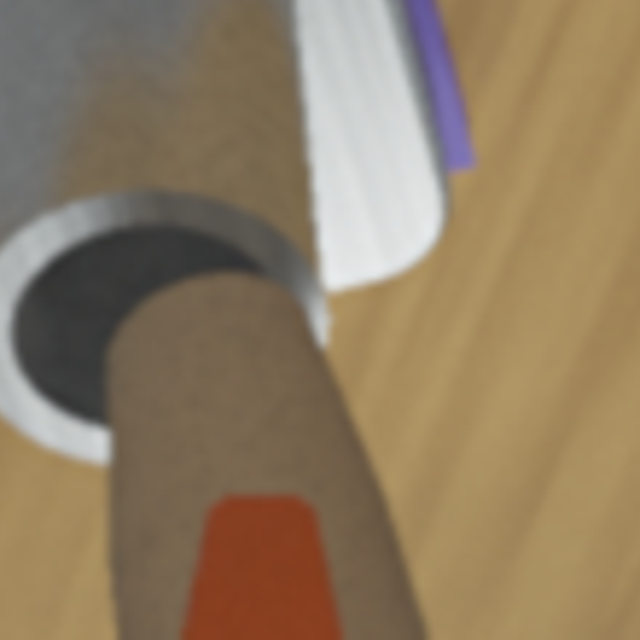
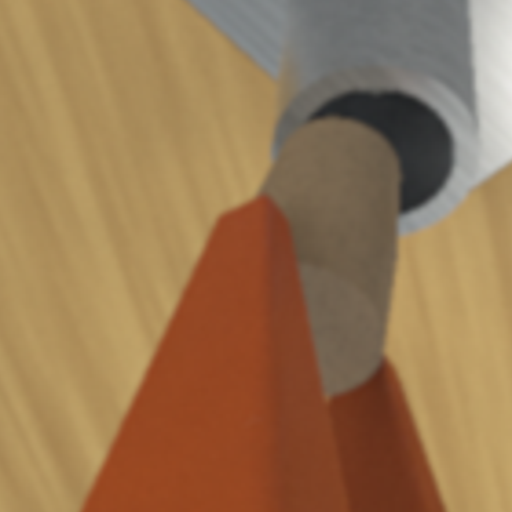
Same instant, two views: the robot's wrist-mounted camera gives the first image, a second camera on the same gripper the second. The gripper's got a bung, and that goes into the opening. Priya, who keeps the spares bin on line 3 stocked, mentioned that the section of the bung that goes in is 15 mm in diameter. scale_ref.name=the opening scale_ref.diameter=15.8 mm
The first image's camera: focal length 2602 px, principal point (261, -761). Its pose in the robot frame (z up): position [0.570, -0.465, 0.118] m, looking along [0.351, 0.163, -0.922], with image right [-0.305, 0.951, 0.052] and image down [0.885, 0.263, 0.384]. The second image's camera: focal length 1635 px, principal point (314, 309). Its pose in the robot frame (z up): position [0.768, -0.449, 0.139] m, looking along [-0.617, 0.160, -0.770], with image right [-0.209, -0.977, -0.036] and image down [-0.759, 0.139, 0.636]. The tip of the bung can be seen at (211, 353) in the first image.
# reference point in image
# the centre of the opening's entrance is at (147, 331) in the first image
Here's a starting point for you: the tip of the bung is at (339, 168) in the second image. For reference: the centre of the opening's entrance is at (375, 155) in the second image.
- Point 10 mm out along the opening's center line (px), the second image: (374, 215)
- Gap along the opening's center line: 1.0 mm
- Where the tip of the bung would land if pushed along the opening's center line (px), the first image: (211, 340)
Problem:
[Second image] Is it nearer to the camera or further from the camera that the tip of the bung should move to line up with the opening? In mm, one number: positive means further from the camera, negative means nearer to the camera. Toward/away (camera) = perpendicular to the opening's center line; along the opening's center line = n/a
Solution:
-1.1
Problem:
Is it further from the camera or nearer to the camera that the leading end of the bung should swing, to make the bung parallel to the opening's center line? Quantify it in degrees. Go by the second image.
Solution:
2° further
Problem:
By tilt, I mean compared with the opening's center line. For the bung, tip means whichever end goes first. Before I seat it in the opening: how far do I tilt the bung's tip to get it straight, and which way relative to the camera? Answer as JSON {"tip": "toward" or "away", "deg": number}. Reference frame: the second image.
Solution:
{"tip": "away", "deg": 2}
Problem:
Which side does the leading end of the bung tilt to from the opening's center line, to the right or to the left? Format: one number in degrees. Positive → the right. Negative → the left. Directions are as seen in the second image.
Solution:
+7
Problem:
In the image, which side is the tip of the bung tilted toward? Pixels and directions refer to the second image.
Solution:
Right
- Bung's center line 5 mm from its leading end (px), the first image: (226, 425)
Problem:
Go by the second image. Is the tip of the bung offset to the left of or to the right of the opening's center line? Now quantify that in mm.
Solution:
3.6 mm left
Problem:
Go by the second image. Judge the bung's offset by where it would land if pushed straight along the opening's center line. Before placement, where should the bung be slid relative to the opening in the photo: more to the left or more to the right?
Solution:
It should be slid more to the right.
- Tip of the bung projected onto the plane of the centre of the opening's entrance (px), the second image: (339, 163)
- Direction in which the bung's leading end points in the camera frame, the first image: [-0.18, -0.41, 0.89]
